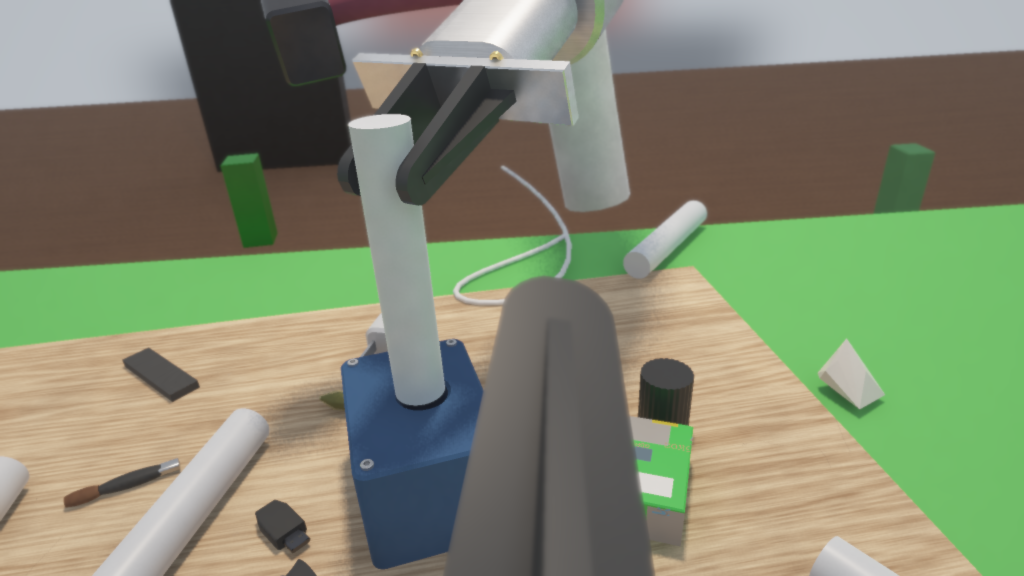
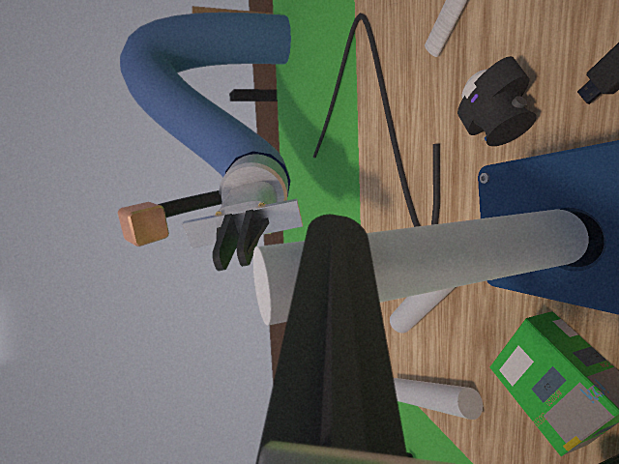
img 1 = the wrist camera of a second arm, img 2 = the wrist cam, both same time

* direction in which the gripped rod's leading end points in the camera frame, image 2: [0.94, -0.11, 0.33]
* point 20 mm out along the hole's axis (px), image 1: [417, 350]
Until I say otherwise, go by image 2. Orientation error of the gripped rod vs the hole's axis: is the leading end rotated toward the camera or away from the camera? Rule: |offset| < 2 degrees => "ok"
ok
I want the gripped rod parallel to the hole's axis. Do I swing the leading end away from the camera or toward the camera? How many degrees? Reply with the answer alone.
toward, 1 degree
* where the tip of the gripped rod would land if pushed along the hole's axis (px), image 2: [563, 236]
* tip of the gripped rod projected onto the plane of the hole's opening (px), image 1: [421, 395]
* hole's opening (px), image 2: [569, 239]
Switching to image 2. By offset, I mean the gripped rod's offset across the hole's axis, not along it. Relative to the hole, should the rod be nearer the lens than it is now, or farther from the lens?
Nearer
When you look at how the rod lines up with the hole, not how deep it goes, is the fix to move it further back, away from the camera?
No
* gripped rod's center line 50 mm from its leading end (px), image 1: [403, 276]
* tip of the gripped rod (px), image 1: [420, 389]
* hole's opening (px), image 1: [423, 392]
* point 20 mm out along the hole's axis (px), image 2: [526, 246]
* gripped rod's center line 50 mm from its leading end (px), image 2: [441, 256]
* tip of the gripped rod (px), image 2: [557, 237]
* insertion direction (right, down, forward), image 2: [0.95, -0.11, 0.31]
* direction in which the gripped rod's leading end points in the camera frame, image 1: [0.06, 0.88, 0.46]
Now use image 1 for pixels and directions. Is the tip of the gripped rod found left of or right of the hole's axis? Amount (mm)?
left, 1 mm
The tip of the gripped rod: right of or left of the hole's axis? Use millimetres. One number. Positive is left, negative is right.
1
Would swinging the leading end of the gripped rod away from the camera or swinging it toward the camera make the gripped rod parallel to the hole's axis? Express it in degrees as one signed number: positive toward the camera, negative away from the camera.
-1
